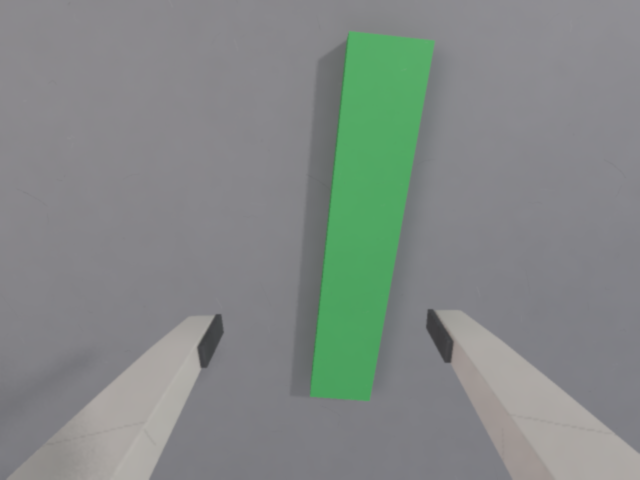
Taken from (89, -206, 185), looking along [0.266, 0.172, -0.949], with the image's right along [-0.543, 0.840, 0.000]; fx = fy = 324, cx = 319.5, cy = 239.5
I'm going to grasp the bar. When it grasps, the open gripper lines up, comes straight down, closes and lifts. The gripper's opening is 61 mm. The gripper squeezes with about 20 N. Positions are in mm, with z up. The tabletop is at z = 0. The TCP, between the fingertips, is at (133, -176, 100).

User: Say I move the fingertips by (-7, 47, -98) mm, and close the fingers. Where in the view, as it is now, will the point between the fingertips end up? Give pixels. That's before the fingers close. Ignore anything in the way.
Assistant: (393, 259)

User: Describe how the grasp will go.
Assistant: A finger hits the bar on the way in.
